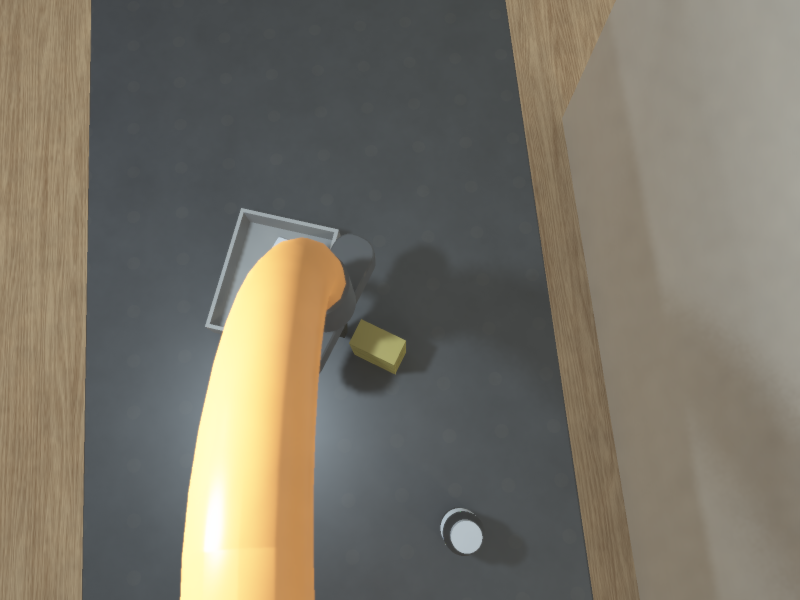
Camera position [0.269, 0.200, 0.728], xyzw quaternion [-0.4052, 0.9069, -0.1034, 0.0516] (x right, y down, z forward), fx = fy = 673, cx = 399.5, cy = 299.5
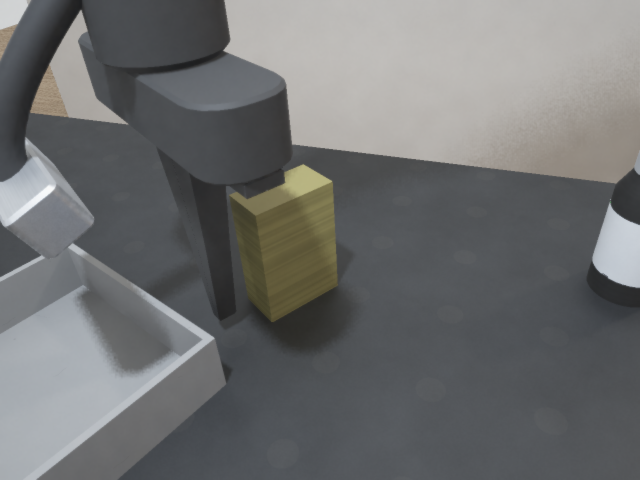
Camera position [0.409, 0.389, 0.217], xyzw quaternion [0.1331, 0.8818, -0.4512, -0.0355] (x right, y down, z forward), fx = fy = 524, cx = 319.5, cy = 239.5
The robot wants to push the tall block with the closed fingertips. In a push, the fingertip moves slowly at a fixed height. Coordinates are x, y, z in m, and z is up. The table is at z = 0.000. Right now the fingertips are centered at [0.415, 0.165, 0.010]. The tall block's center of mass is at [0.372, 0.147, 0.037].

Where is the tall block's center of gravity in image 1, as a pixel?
[378, 348]
